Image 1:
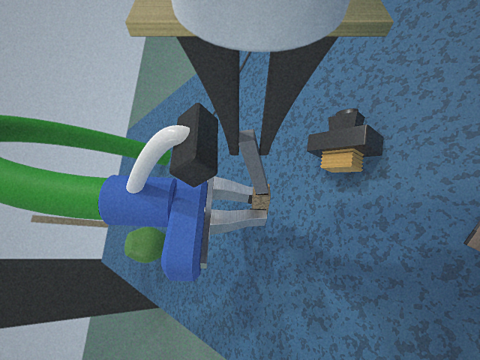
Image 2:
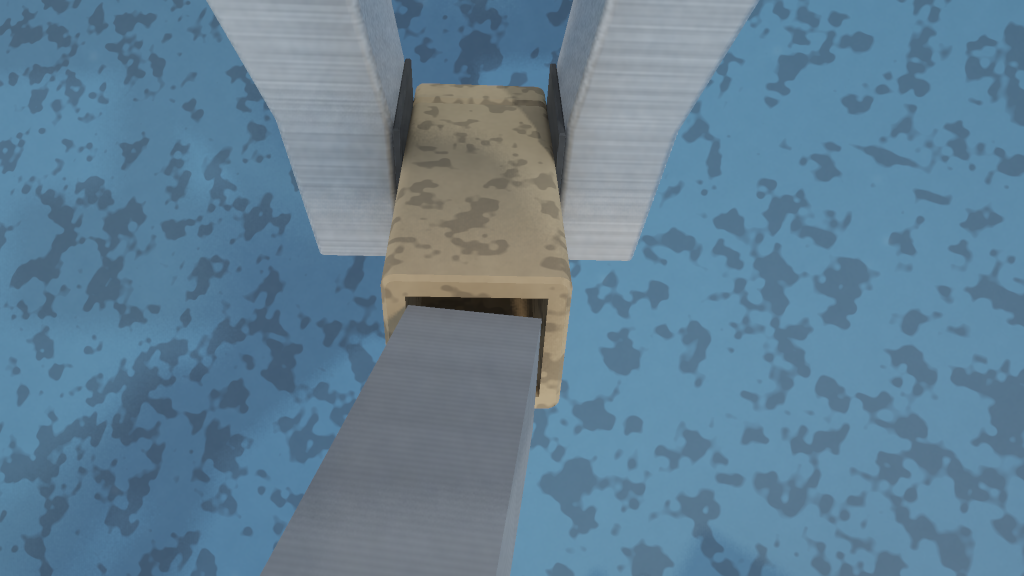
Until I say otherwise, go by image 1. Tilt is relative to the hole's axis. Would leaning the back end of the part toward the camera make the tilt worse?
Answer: Yes
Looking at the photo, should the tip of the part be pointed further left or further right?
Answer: It should be pointed further left.
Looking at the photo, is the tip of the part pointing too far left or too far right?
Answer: It's pointing too far right.
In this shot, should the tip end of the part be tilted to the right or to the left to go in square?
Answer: It should be tilted to the left.
